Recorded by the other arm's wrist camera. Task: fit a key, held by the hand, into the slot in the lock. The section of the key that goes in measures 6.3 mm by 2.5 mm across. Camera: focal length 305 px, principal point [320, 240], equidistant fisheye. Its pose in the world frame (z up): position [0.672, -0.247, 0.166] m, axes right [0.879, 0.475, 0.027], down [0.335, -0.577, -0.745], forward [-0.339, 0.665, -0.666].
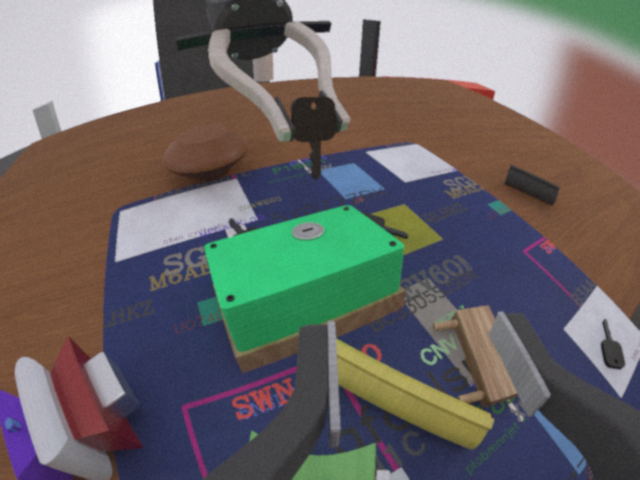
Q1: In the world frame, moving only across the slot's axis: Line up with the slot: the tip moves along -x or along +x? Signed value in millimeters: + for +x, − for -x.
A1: -3.8
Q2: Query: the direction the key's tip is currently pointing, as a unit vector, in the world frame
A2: [0.17, -0.21, -0.96]
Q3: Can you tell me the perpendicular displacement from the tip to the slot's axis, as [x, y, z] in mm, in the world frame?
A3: [-3.8, -6.0, 0.1]
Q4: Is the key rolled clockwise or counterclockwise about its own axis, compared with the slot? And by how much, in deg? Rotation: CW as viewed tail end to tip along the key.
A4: Unclear from this view: somewhere between 18° clockwise and 23° counterclockwise. I'd look again from closer, or from another side.
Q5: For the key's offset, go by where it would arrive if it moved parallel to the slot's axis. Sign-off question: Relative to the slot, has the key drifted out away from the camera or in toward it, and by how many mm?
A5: Out away from the camera, 3.1 mm
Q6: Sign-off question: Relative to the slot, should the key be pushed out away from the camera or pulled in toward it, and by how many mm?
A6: In toward the camera, 3.1 mm
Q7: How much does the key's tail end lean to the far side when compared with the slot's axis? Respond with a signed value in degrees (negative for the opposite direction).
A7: 5
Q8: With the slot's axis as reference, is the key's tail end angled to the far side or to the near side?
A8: far side
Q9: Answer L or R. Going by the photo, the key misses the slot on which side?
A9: R
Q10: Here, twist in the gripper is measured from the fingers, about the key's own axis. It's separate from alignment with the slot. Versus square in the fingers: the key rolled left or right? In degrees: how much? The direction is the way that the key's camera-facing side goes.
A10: Hard to tell from this view: probably between 8° left and 33° right. A closer look or another angle would help.
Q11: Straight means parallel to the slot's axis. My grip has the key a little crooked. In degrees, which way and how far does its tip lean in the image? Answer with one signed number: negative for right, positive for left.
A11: 3°
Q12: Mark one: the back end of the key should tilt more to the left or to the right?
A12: left
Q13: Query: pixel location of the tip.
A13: [315, 179]
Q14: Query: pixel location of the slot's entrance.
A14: [307, 229]
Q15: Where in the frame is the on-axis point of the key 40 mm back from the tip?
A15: [313, 106]
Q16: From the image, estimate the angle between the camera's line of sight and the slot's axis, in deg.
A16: 60°
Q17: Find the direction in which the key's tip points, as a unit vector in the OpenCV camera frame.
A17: [0.02, 0.90, 0.44]
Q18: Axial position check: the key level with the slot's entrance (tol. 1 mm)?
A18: no
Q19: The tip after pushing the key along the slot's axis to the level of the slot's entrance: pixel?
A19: [318, 226]
